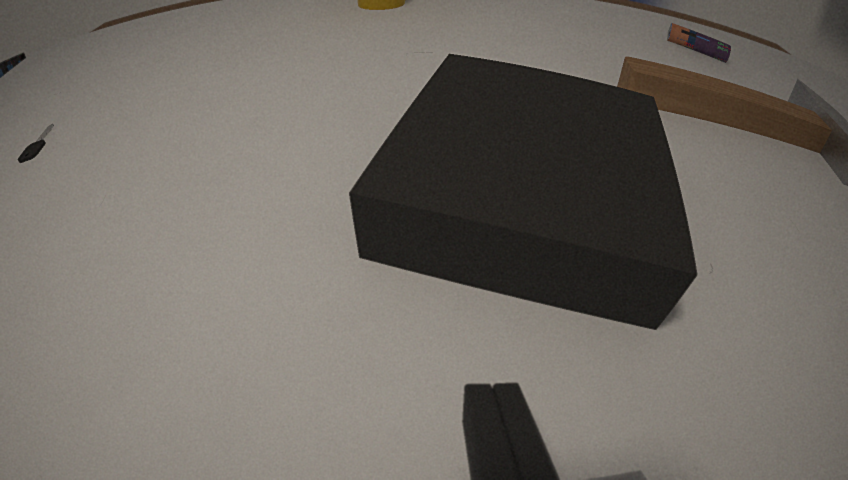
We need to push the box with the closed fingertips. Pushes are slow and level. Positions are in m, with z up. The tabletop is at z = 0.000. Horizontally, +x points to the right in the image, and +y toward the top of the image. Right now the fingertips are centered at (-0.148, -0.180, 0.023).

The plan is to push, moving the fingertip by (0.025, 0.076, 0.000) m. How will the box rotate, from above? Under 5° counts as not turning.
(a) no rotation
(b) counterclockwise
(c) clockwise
a
